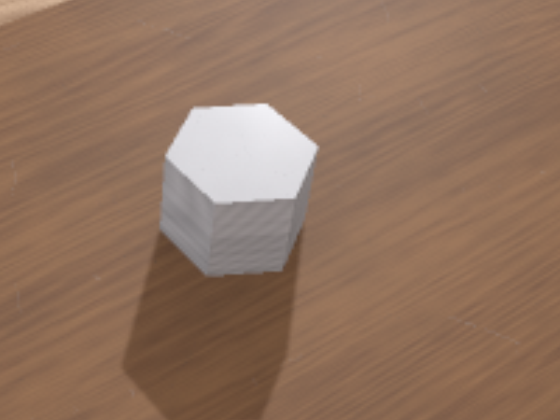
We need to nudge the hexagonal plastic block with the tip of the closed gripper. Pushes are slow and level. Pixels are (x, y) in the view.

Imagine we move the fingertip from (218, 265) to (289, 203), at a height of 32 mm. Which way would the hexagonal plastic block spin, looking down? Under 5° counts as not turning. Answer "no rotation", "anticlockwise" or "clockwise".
anticlockwise
